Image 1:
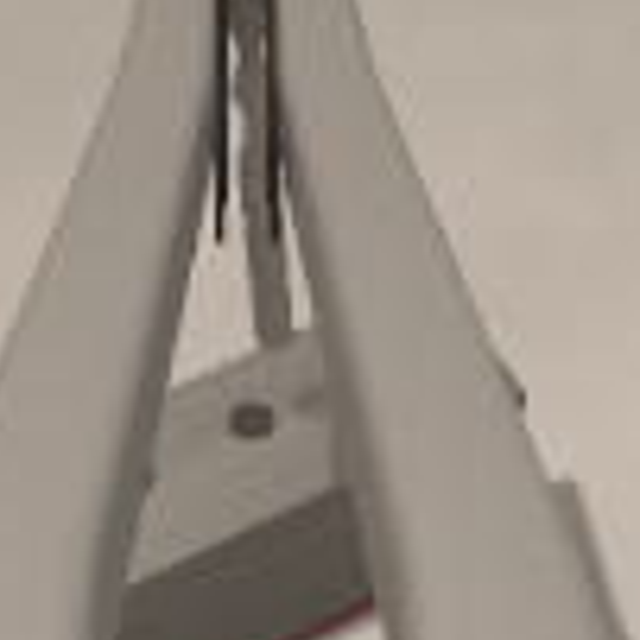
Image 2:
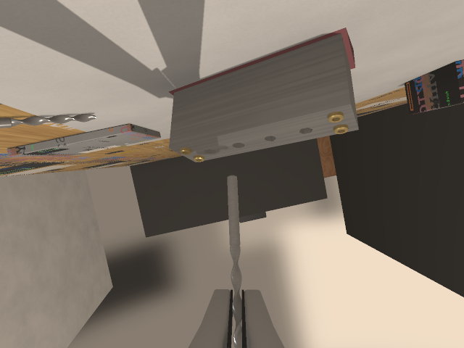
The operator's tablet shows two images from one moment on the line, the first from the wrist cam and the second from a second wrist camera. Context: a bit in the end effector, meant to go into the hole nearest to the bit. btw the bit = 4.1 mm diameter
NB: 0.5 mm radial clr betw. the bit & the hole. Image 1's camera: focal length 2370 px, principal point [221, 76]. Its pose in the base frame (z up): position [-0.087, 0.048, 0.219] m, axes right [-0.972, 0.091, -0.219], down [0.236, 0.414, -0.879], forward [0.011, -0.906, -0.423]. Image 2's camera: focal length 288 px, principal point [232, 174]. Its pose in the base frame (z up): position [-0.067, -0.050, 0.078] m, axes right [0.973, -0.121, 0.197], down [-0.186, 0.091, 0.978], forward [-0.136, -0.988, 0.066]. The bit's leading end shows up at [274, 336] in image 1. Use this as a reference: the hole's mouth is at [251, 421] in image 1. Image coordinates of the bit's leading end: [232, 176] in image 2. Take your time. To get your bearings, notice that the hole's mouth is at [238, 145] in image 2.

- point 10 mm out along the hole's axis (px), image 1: [250, 369]
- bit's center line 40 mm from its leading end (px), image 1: [250, 86]
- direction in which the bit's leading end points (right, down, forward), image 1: [0.07, 0.66, 0.74]
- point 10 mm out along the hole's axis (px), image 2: [238, 167]
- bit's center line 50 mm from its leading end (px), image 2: [237, 308]
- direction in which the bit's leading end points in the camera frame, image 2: [-0.04, -0.95, 0.32]
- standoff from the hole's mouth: 0.013 m
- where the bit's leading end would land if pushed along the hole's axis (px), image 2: [232, 147]
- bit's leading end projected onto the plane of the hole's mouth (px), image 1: [274, 406]
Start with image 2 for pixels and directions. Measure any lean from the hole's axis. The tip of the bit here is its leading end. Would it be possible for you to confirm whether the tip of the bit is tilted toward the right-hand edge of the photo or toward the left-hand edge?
It is tilted toward the left-hand edge.
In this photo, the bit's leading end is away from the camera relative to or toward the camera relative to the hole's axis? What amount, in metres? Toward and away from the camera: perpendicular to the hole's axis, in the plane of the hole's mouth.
away, 0.002 m
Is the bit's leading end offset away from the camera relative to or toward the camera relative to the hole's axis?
away
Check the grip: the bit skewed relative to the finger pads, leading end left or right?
left
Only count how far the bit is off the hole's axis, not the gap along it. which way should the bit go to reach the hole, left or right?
right
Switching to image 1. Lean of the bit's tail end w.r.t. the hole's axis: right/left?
left
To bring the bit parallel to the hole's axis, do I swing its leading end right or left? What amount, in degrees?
left, 3 deg
